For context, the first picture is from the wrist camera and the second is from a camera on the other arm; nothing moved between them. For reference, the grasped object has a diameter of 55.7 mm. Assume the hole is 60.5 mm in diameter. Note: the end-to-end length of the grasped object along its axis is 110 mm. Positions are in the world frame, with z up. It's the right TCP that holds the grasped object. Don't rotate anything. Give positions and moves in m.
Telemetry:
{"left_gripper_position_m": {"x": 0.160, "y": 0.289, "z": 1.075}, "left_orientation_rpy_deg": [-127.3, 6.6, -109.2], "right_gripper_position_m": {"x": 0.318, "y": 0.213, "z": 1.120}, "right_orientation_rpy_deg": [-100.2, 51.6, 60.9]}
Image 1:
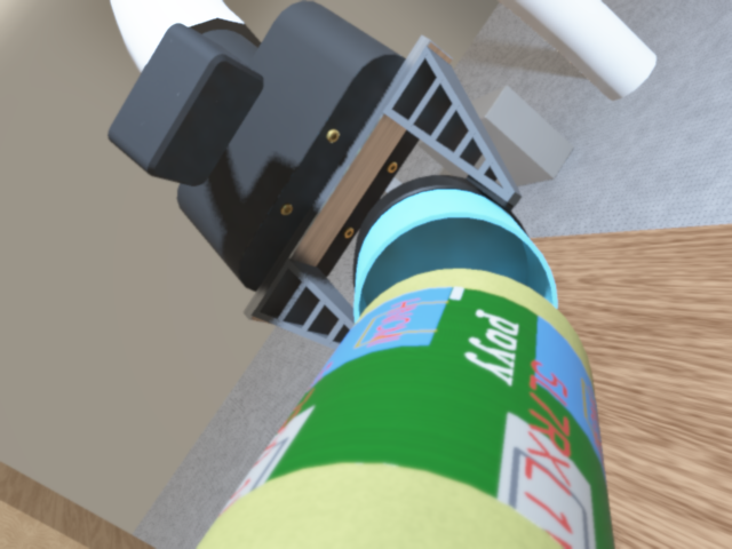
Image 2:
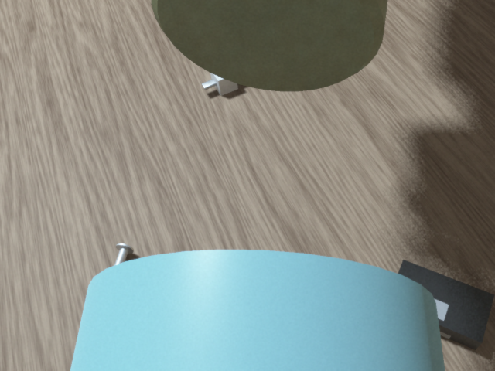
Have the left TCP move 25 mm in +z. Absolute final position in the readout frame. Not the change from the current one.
{"x": 0.160, "y": 0.289, "z": 1.100}
